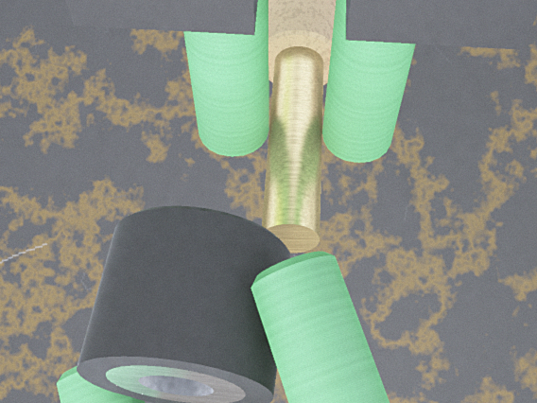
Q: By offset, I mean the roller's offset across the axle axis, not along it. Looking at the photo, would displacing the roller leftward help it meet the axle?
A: No
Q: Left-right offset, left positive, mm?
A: 13.4 mm
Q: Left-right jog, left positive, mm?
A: -13.4 mm
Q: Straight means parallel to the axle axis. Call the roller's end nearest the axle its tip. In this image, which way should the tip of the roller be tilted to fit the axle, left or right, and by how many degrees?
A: Left, 4 degrees
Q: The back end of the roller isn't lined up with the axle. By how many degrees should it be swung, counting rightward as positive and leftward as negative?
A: +4°
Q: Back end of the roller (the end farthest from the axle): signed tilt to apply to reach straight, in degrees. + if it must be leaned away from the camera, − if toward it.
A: -5°
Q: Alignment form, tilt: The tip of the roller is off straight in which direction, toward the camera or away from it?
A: The tip is off straight by 5° toward the camera.
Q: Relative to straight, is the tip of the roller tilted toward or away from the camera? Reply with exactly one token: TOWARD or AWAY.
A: TOWARD
